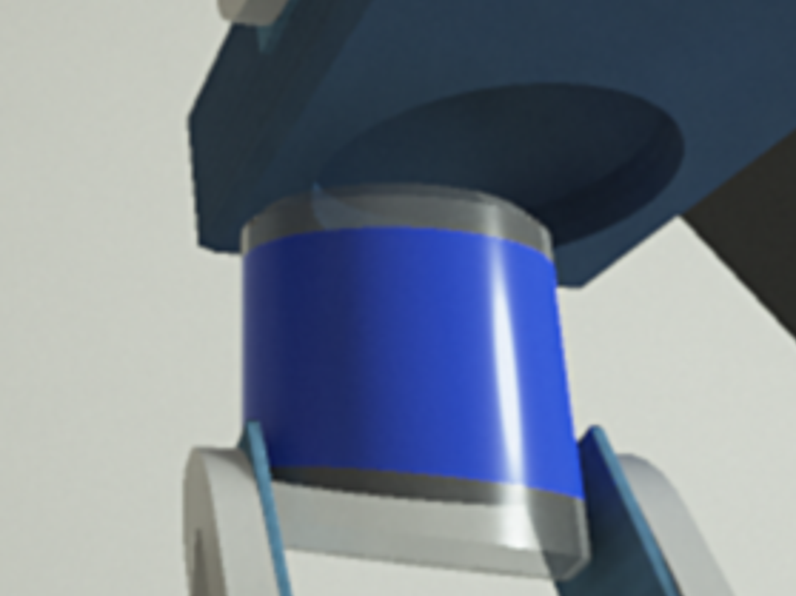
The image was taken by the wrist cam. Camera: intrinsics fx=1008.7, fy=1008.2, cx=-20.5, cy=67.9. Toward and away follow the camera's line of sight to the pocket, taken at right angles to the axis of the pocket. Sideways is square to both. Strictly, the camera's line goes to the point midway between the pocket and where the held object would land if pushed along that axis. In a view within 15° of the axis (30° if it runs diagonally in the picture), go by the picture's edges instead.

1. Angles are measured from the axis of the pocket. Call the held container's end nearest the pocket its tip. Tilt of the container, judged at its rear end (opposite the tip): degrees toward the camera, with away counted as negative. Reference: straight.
-10°
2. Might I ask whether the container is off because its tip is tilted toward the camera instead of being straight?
Yes
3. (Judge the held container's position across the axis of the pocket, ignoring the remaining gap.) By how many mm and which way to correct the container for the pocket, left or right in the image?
12.1 mm right
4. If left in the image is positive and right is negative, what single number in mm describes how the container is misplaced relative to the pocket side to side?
+12.1 mm
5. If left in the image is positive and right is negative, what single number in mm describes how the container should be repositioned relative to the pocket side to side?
-12.1 mm
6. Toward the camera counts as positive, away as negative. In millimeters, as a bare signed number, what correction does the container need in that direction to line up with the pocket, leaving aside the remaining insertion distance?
-6.8
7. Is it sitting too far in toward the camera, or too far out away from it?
Too far in toward the camera
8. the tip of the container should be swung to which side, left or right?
left
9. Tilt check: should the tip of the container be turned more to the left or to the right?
left
